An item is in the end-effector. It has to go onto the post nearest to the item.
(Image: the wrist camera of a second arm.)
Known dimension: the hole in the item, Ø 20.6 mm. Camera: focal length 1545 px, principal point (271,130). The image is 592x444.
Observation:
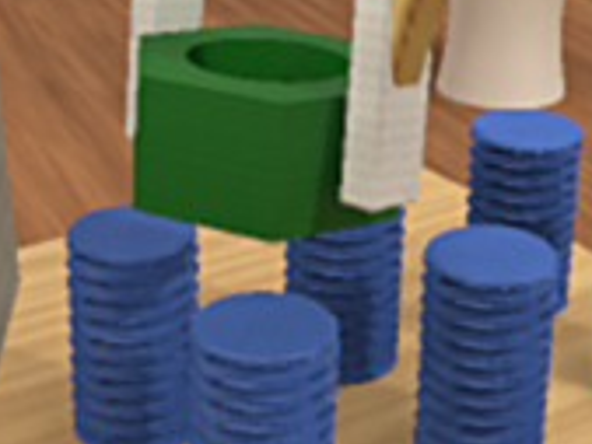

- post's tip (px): (264,322)
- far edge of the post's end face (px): (264,290)
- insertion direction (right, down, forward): [-0.01, 0.93, 0.36]
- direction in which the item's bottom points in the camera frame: [-0.07, 0.95, 0.30]
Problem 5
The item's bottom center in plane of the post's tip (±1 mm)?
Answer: no
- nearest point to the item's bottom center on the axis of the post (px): (266,192)
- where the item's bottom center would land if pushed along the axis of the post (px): (258,319)
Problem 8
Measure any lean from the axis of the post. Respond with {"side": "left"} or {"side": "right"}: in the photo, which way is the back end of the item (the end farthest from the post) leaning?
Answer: {"side": "right"}
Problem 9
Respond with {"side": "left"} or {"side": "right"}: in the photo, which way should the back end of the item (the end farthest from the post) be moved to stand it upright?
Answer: {"side": "left"}
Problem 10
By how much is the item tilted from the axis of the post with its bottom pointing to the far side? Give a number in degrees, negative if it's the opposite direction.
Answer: -3
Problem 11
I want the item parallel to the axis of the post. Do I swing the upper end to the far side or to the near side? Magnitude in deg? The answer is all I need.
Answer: 3° to the near side
